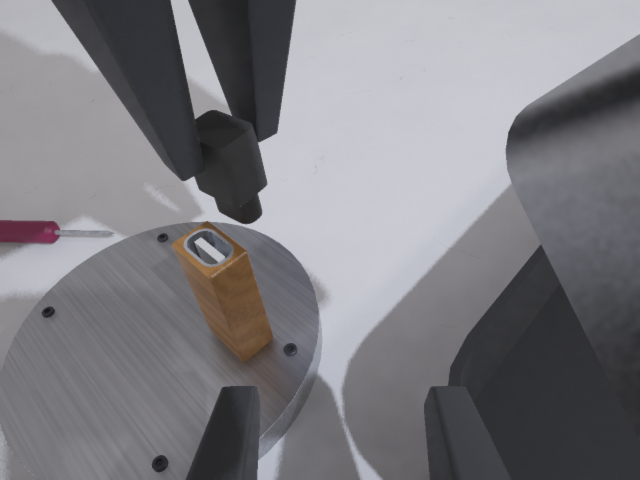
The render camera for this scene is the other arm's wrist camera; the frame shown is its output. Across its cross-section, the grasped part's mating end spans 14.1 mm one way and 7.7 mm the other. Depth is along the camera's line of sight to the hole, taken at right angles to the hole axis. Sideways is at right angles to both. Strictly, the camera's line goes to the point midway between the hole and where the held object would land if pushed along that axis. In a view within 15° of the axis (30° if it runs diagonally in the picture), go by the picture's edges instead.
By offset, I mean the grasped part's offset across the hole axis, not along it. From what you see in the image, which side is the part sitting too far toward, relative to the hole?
The right

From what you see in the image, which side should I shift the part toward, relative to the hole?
The left

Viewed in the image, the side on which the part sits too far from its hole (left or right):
Right

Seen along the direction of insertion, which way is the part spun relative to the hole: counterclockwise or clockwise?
It's spun counterclockwise.

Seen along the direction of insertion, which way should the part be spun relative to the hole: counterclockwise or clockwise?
It should be spun clockwise.

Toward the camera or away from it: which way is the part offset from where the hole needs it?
Away

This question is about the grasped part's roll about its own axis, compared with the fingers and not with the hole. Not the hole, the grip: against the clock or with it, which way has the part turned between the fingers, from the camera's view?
against

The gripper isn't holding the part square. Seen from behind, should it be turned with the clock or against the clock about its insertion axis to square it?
It should be turned with the clock.

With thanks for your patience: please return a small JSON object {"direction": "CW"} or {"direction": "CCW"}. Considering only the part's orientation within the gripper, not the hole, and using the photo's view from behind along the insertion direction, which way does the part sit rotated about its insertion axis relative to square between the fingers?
{"direction": "CCW"}
